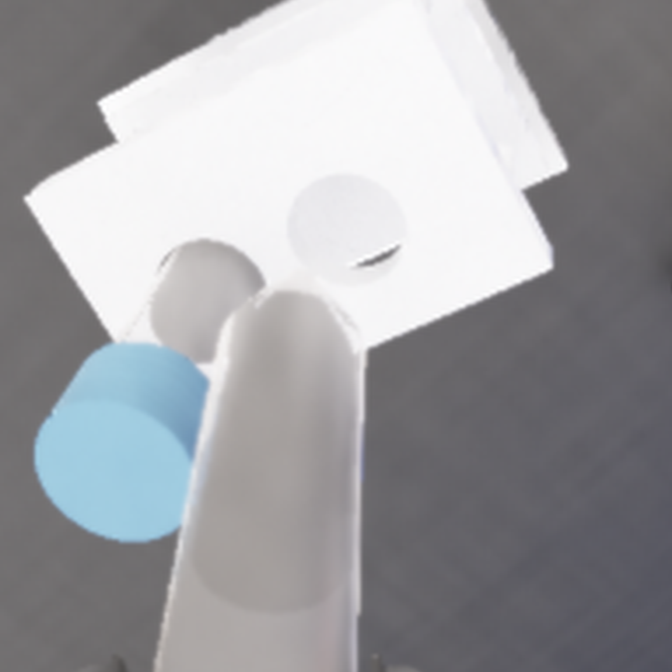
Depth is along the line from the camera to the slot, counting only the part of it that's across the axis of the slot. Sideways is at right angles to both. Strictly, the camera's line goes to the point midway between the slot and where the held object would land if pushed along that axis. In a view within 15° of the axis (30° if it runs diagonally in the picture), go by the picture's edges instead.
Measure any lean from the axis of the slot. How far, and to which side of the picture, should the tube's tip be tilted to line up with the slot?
8° to the right
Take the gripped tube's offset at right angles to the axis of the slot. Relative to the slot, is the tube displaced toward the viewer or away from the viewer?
Toward the viewer
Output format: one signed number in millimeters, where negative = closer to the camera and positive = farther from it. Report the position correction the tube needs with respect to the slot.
3.1
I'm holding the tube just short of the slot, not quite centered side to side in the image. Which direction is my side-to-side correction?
Rightward.
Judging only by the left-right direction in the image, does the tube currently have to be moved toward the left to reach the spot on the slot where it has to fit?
No
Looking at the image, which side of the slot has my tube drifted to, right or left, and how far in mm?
Left, 3.1 mm
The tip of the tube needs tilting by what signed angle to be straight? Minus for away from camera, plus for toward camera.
-4°
